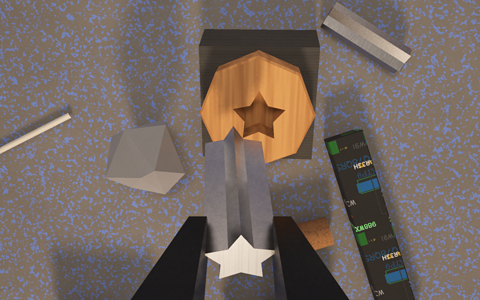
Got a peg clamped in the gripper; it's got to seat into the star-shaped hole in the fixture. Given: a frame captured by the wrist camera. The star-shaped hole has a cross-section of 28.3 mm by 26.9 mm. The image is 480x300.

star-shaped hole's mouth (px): (258, 117)
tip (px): (233, 149)
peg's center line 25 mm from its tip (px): (235, 184)
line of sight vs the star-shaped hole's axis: 18°
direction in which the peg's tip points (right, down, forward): [-0.05, -0.64, 0.77]
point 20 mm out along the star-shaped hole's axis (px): (258, 130)
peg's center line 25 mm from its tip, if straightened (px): (229, 171)
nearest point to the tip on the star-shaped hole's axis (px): (257, 133)
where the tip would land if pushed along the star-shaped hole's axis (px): (237, 132)

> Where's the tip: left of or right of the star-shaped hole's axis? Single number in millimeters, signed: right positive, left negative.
-11

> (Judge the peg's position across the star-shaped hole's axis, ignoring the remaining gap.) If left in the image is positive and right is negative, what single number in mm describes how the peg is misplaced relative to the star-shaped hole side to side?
+11 mm

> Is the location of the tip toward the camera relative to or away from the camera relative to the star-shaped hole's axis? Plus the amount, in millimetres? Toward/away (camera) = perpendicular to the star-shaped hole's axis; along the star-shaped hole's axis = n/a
10 mm away

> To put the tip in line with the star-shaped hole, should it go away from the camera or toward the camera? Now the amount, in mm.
10 mm toward

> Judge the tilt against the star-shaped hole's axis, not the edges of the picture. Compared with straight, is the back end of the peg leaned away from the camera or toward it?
Away from the camera

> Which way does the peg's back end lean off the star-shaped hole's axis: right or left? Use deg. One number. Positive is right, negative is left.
9

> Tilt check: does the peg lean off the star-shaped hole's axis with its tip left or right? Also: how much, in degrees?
9° left
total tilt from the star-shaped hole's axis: 18°
